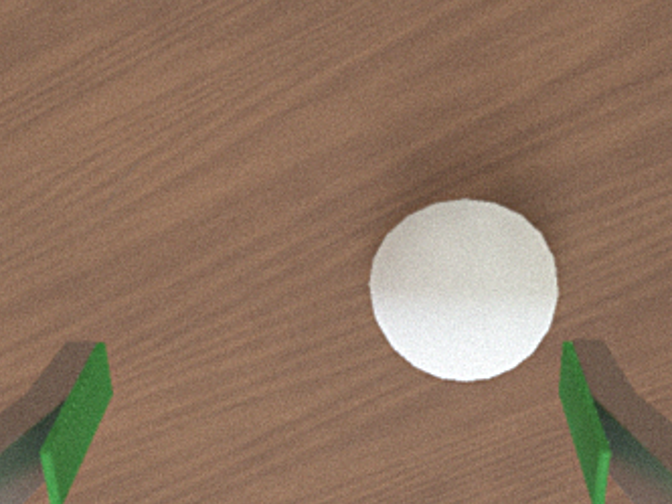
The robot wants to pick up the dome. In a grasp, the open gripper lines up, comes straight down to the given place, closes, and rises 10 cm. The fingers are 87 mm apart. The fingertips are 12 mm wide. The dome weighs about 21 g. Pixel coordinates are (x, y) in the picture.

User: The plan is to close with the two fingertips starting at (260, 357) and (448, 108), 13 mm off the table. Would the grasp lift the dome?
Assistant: No.
